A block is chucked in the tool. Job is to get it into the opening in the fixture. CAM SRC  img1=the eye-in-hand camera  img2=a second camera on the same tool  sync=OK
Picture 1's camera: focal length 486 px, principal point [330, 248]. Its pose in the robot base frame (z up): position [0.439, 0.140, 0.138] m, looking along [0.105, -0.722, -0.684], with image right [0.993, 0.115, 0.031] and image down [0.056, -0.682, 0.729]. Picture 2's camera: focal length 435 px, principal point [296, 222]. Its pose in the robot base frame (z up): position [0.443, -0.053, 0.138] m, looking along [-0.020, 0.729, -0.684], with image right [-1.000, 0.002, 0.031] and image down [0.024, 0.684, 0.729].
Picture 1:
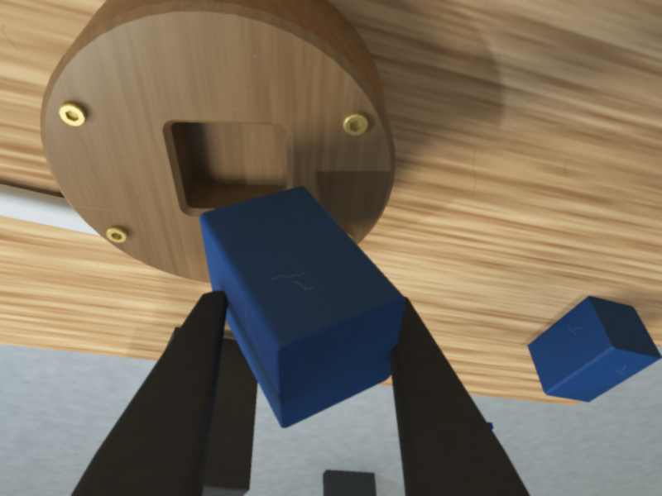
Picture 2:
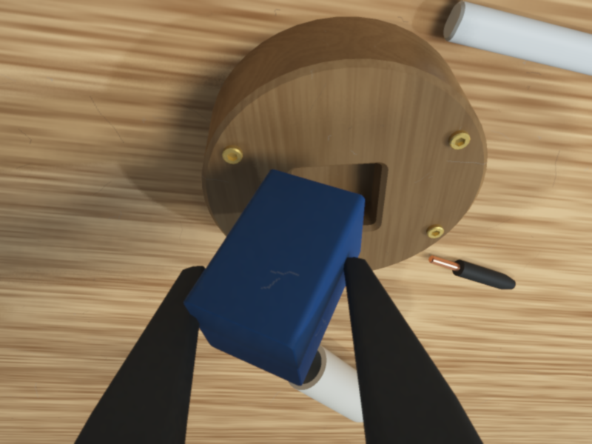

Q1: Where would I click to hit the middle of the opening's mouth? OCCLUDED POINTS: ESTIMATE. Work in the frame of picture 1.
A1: [232, 173]
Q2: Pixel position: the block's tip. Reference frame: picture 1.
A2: [258, 241]
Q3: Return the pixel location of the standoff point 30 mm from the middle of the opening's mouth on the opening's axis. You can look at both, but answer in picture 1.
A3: [219, 252]
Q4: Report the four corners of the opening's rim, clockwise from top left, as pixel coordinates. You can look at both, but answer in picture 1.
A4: [168, 125], [286, 129], [287, 214], [186, 212]
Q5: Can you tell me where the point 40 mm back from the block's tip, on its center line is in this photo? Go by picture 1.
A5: [328, 345]
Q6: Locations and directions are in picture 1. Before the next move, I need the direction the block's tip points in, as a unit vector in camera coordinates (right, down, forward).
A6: [-0.49, -0.58, 0.65]
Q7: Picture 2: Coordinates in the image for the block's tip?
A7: [317, 212]
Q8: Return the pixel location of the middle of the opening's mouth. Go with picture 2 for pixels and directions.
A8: [336, 201]
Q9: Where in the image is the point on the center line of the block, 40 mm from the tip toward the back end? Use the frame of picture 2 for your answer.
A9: [256, 325]
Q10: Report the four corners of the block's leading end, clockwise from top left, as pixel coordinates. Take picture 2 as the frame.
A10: [269, 167], [365, 195], [360, 253], [279, 226]
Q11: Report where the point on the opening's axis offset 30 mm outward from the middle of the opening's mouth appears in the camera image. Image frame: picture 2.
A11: [346, 270]
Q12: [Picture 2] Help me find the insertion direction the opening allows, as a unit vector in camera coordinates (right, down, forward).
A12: [-0.03, -0.73, 0.68]
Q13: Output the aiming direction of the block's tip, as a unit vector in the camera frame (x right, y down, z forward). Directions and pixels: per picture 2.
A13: [0.42, -0.75, 0.52]
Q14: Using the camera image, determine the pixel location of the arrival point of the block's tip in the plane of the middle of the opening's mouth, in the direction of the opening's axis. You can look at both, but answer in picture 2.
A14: [314, 179]
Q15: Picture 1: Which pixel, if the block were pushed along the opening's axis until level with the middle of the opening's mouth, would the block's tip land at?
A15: [261, 204]
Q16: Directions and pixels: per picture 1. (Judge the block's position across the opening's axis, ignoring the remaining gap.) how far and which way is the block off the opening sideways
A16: 9 mm right
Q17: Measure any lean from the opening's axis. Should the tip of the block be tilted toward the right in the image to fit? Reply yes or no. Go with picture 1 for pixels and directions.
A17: yes
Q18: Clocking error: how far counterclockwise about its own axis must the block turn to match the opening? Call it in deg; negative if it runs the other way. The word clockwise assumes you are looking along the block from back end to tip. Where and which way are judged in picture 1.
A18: 0.3
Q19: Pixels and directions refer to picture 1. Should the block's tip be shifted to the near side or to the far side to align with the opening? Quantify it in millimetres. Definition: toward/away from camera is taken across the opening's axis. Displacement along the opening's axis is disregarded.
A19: near side, 10 mm
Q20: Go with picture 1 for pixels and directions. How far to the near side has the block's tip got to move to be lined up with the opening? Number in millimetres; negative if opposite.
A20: 10
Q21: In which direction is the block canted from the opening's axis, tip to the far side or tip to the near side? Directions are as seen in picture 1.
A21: far side
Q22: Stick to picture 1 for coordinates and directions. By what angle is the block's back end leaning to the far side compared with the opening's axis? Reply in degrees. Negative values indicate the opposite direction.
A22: -11.5
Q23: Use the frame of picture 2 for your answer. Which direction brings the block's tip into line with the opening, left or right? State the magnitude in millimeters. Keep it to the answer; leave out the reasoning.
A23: right, 7 mm
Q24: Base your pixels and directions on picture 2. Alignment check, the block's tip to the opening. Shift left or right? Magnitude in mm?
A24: right, 7 mm
